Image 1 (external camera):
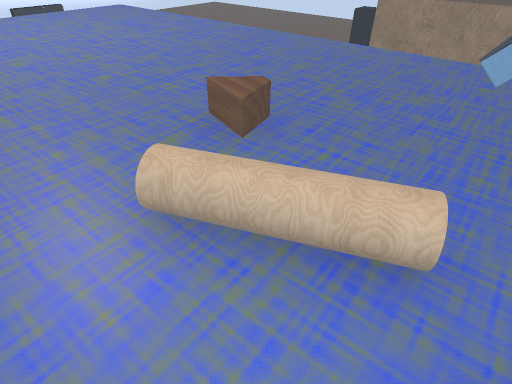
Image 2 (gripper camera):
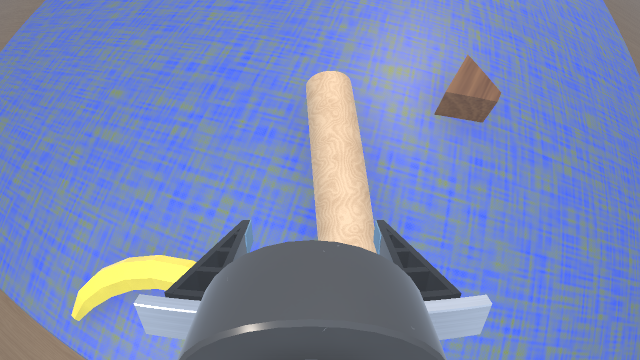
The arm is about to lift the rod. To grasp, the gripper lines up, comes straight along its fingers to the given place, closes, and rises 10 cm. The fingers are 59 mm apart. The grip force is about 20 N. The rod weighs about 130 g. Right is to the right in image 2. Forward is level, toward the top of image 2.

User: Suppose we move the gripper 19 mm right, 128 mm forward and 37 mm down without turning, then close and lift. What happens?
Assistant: The fingers miss it, and close on air.

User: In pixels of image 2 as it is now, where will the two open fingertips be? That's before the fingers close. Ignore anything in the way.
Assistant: (301, 79) and (378, 80)

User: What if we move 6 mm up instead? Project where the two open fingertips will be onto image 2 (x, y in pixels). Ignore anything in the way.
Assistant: (251, 227) and (377, 227)

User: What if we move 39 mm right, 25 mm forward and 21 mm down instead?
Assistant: (330, 199) and (430, 198)

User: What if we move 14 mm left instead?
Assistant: (225, 229) and (345, 231)

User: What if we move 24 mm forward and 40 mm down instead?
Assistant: (266, 211) and (361, 211)
